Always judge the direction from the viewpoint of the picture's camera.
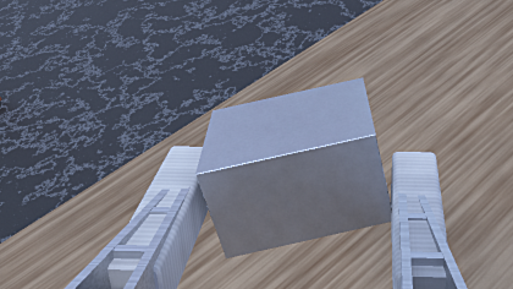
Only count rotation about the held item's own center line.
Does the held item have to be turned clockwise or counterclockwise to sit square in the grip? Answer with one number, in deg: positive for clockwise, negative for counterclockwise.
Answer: 12
